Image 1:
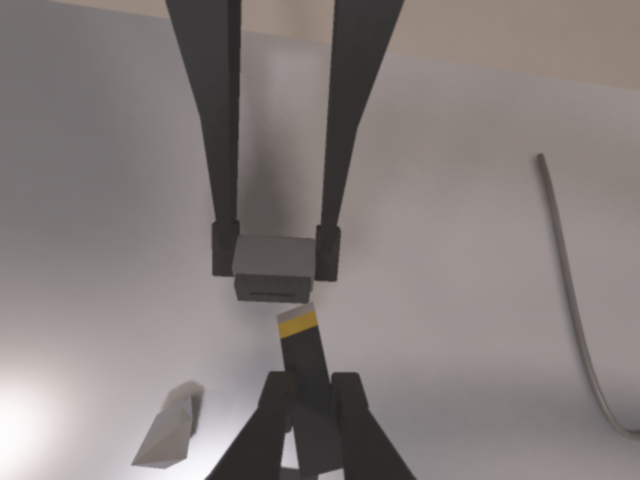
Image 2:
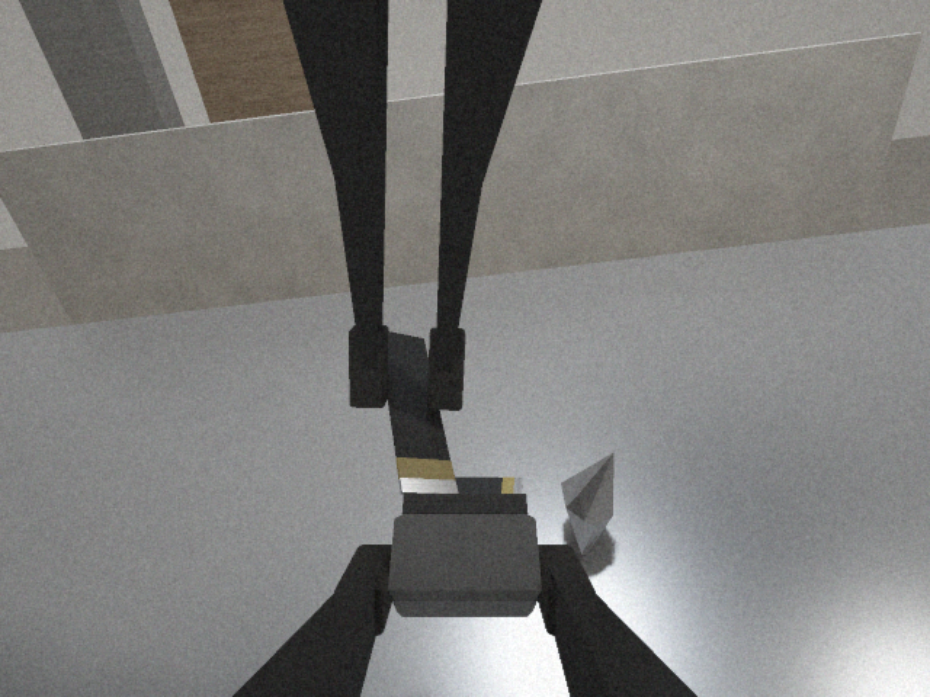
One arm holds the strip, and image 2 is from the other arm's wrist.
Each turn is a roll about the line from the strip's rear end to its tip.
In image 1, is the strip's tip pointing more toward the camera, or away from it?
away

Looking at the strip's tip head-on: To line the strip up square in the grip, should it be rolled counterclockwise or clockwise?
counterclockwise
